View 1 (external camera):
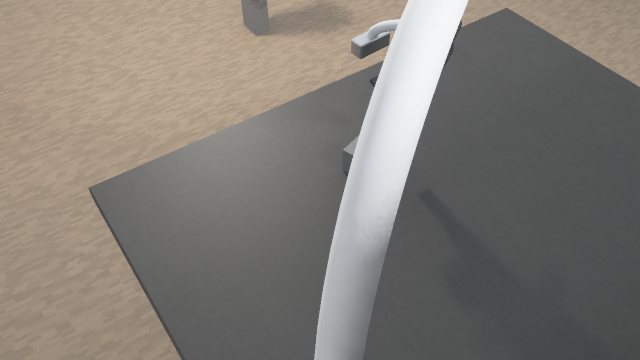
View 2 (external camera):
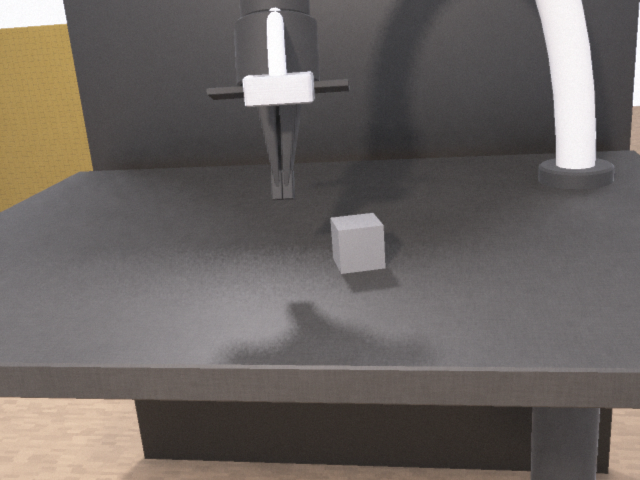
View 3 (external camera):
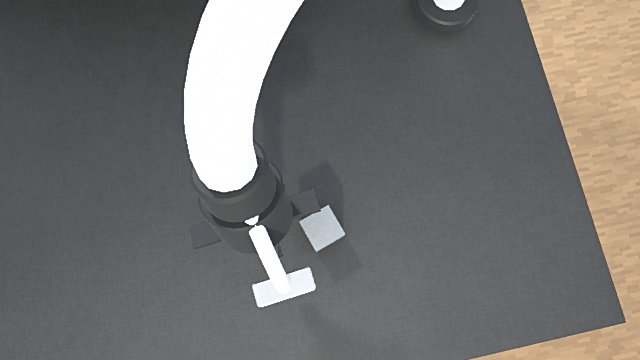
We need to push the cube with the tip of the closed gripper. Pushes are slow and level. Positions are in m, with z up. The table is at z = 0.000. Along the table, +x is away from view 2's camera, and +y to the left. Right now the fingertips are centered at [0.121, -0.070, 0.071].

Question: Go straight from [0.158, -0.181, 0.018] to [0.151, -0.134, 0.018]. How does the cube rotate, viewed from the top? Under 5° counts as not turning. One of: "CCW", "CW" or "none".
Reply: CCW
